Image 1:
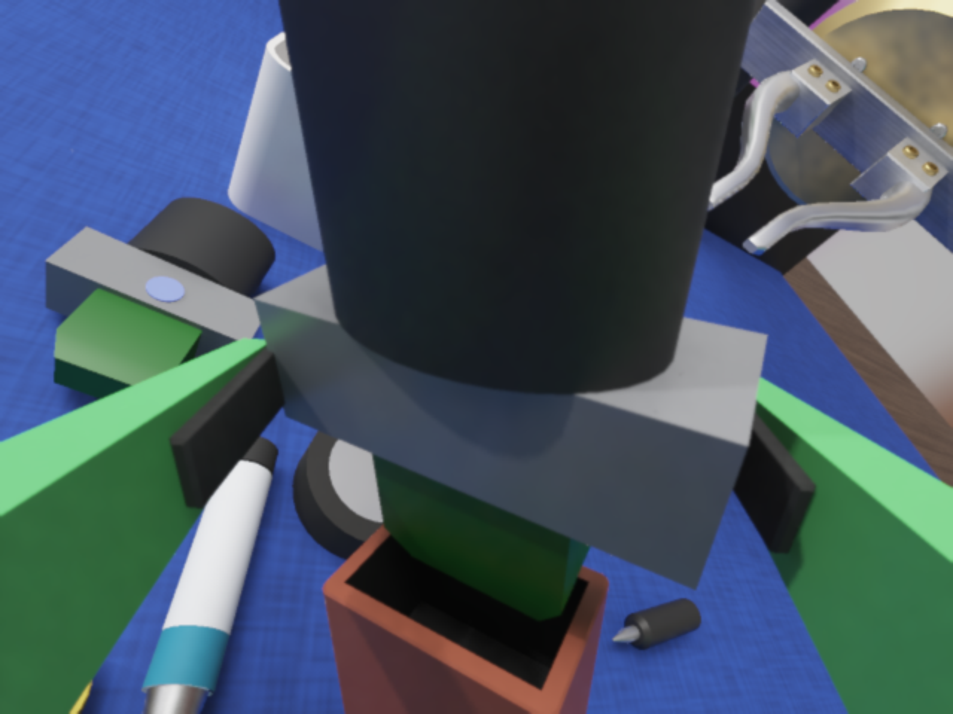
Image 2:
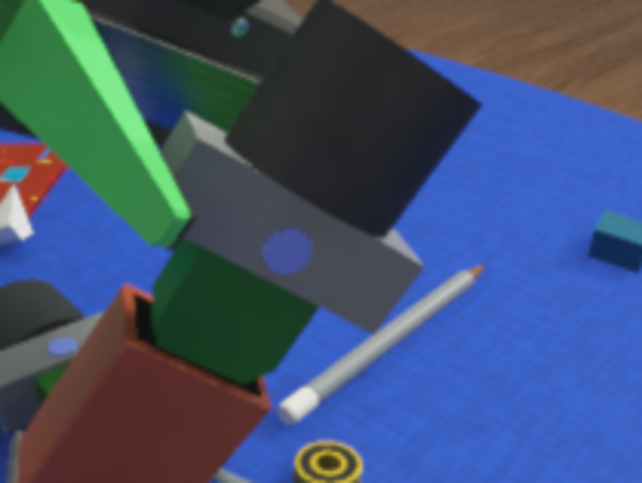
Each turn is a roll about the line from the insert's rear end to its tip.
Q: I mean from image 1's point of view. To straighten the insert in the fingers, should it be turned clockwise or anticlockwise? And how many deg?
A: anticlockwise, 26°
